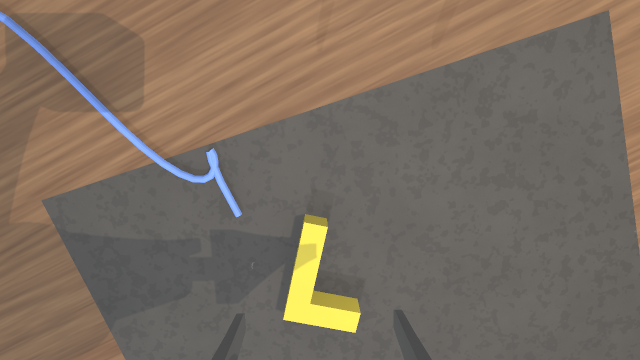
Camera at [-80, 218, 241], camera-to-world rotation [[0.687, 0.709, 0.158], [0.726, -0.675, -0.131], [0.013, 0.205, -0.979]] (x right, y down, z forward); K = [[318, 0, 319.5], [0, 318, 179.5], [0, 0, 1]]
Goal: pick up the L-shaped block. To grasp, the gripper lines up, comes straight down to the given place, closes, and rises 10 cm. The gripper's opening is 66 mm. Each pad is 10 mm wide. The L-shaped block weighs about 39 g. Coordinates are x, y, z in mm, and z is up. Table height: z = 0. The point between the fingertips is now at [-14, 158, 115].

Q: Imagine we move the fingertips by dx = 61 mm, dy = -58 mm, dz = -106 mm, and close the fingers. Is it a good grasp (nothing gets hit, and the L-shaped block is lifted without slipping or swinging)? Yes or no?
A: No
